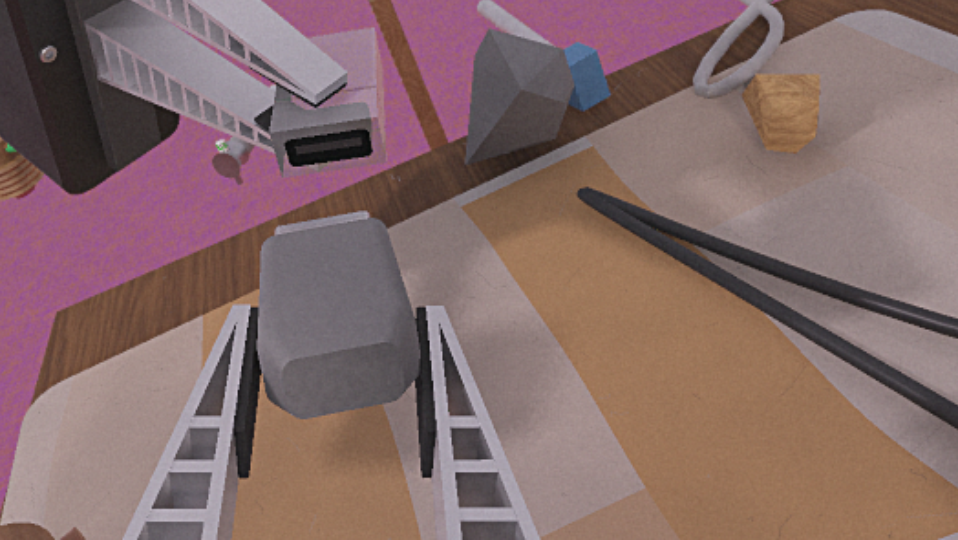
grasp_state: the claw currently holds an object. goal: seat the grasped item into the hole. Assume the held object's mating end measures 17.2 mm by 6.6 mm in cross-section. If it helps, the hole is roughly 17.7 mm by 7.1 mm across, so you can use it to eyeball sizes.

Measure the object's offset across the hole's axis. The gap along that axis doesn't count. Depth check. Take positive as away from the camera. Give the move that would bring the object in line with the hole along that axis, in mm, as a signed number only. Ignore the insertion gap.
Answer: +1.8
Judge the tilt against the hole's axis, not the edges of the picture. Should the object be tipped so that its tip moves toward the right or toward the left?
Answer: Its tip should move toward the right.
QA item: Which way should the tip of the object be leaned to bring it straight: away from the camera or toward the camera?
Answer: The tip should be leaned 19.0° toward the camera.
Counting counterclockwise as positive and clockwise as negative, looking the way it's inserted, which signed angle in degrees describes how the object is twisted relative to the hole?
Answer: -2.3°
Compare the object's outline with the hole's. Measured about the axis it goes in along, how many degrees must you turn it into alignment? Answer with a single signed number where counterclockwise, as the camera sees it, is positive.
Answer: +2.3 degrees
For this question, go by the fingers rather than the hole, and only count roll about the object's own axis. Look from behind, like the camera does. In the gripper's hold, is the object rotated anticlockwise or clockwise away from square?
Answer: It's rotated anticlockwise by 9.3 degrees.
